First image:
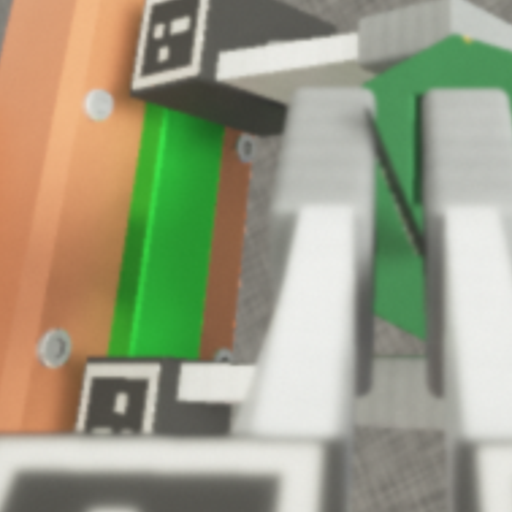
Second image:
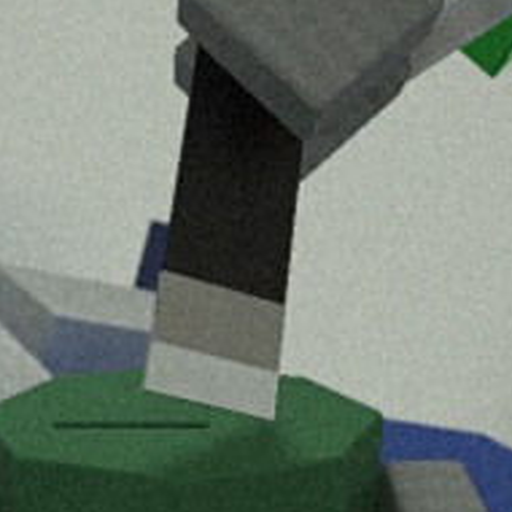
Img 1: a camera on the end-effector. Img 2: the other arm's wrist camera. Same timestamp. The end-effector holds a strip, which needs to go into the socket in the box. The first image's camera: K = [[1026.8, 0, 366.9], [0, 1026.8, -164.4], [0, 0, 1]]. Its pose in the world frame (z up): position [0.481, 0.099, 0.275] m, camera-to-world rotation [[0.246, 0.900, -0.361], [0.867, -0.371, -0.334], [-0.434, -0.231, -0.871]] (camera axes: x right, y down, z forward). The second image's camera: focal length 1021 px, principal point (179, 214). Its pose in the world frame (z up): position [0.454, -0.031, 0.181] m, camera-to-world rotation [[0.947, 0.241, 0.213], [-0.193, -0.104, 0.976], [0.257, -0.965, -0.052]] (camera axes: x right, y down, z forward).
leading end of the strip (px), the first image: (397, 202)
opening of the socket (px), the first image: (417, 148)
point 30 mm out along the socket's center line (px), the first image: (284, 75)
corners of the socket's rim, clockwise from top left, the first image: (413, 95), (424, 94), (422, 204), (410, 204)
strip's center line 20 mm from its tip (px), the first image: (396, 193)
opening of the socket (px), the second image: (130, 425)
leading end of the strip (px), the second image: (209, 405)
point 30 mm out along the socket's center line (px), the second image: (129, 61)
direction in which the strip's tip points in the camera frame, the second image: [-0.14, 0.92, -0.36]
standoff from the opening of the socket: 2 mm
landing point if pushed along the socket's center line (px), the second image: (209, 430)
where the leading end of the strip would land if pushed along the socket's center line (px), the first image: (405, 206)
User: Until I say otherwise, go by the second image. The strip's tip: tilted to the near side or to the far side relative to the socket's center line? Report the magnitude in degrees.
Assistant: near side, 26.2°
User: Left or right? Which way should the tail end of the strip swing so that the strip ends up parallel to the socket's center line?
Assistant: left
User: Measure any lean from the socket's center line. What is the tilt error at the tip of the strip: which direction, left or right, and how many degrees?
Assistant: Left, 8.5°
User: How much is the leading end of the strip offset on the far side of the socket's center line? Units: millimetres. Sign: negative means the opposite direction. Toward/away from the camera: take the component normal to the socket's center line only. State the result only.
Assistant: -1
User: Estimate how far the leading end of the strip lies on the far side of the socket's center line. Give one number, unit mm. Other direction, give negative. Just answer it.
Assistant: -1
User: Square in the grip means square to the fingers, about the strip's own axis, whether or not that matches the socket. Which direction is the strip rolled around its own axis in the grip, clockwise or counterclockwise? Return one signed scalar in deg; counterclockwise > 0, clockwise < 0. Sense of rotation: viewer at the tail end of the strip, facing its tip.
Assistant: 23.5
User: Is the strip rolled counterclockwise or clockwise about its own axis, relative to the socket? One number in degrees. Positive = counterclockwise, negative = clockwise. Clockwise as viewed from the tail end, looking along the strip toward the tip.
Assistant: 23.5
